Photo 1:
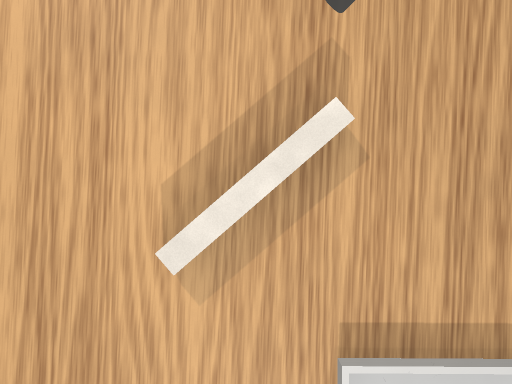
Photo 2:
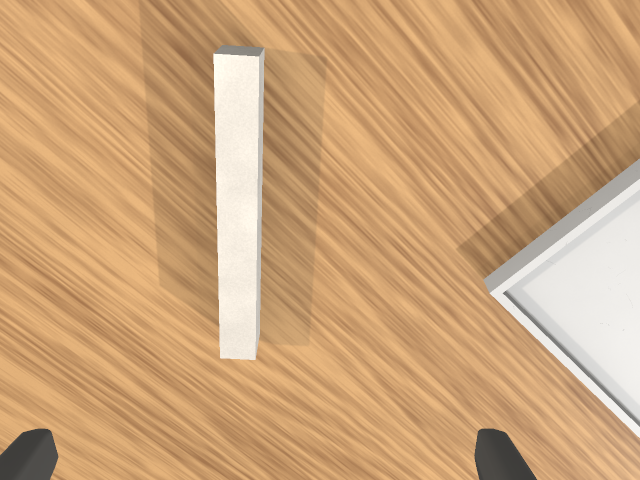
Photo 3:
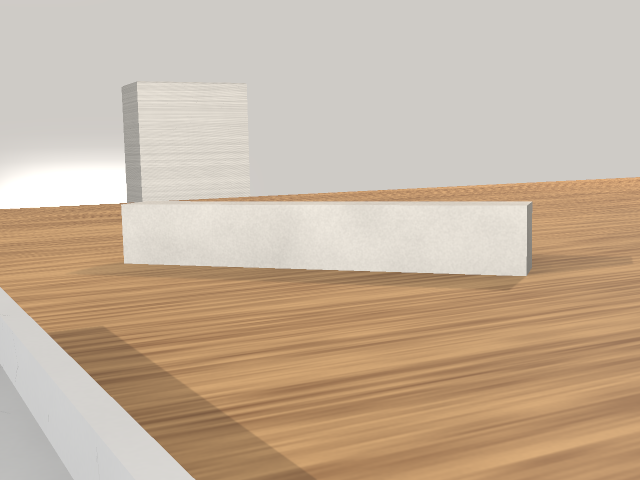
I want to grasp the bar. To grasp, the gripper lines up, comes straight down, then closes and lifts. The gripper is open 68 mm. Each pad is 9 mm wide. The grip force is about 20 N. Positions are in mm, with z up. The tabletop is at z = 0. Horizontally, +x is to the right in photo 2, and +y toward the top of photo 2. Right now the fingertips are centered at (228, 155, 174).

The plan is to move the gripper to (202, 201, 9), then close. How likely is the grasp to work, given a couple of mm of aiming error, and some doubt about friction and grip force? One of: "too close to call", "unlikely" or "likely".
unlikely

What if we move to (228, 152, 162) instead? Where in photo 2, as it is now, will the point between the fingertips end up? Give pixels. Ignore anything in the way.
(271, 403)

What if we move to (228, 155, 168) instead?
(268, 414)
